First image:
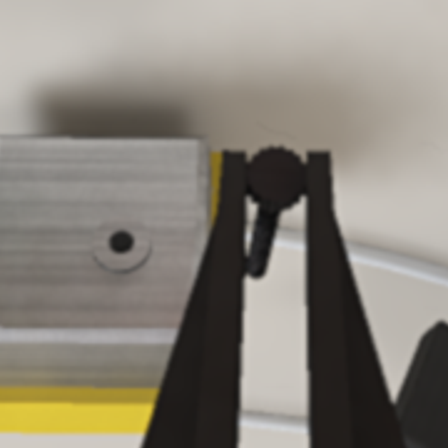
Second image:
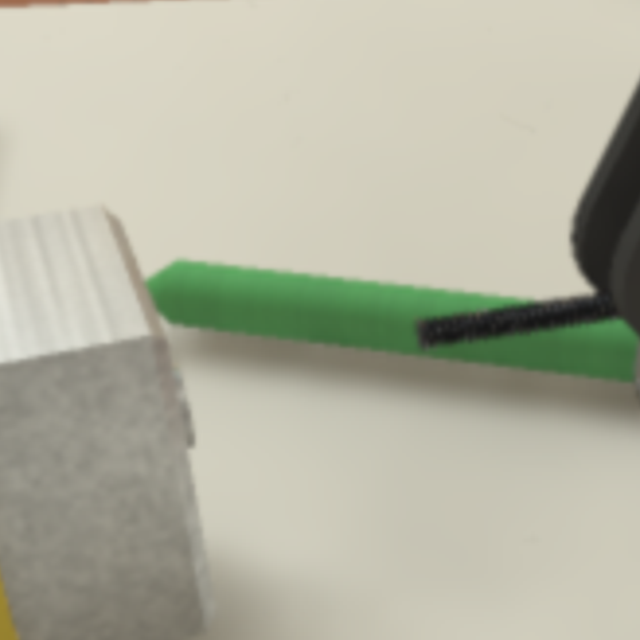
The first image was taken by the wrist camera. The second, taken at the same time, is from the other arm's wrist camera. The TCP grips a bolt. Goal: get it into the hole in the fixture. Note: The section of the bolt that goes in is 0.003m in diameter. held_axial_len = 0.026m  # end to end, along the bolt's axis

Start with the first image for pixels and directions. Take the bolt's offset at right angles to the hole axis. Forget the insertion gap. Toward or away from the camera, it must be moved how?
Away from the camera

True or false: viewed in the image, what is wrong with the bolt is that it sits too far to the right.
True

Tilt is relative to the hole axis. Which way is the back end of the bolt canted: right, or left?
It's canted right.
